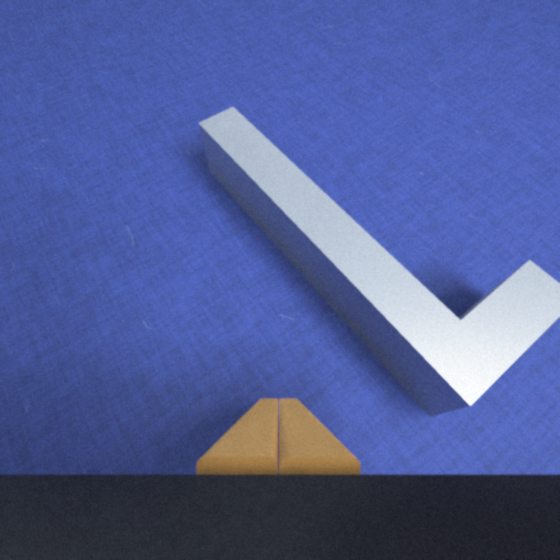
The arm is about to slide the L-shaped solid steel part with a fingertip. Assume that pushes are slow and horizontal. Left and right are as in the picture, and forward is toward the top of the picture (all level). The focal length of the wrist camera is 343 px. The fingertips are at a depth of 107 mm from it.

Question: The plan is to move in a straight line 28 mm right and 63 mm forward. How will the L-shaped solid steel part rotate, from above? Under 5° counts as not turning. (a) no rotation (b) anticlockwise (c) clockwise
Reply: a
